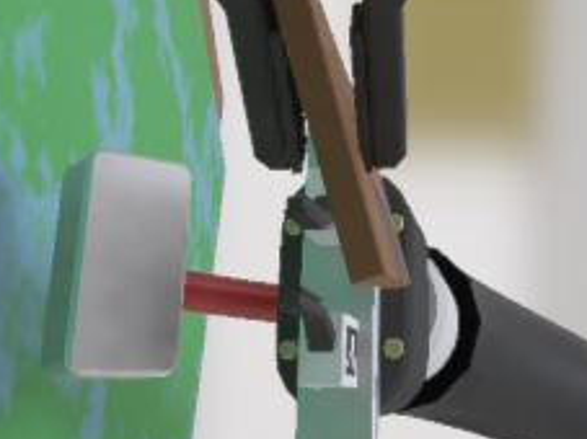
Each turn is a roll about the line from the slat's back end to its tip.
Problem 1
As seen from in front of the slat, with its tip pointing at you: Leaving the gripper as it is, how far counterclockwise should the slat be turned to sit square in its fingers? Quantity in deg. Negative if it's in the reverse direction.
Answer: 16
